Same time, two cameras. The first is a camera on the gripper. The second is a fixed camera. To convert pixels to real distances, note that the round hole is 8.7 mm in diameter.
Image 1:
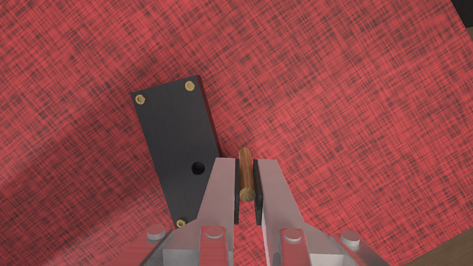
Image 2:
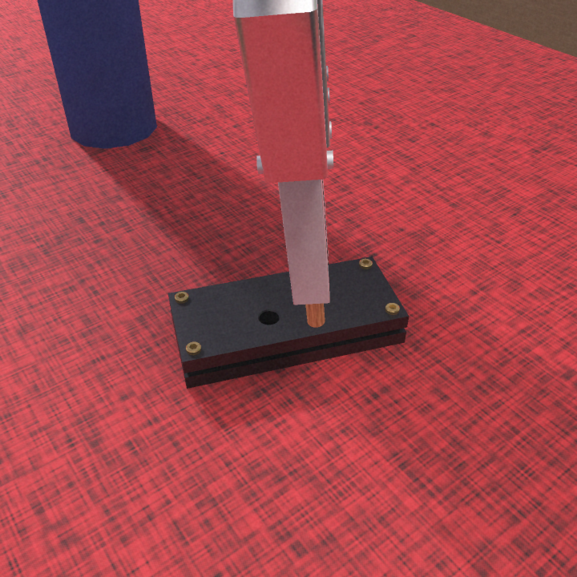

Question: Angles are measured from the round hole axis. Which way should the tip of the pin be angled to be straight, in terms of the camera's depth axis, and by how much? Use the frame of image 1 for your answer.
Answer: Away from the camera, 4°

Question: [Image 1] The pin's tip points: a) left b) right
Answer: a

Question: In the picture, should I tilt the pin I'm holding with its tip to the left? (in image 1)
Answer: No

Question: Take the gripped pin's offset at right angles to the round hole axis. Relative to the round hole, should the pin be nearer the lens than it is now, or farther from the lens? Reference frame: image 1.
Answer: Farther

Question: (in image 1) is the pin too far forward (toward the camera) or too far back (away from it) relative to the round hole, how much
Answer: too far forward, 26.6 mm

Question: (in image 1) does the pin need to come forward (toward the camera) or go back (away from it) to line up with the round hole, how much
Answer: back, 26.6 mm

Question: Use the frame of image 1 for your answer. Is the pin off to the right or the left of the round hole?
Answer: It's off to the right.

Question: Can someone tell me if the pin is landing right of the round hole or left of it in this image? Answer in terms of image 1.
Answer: It's landing right of it.
